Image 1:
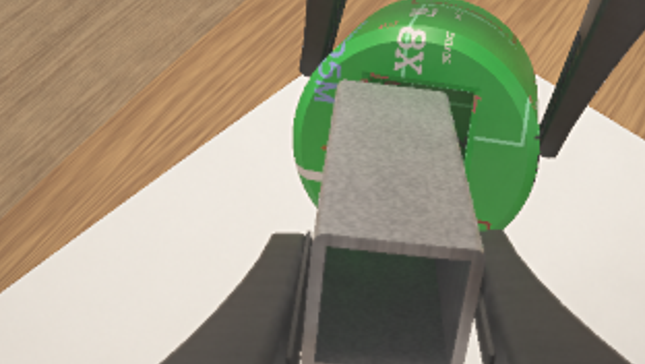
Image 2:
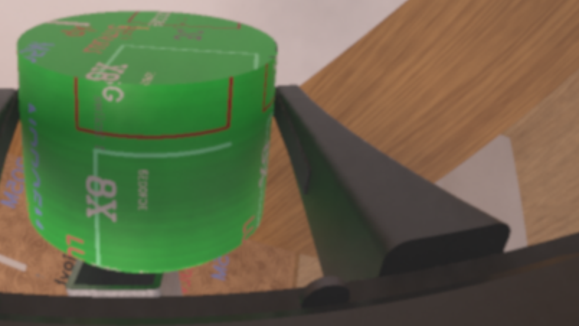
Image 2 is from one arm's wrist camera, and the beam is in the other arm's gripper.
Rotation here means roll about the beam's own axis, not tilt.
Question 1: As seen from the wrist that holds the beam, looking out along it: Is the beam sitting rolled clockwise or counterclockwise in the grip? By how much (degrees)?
8 degrees clockwise

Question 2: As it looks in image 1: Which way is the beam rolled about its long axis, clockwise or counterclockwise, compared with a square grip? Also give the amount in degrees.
8 degrees clockwise

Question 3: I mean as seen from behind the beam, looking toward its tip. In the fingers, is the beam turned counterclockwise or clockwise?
clockwise
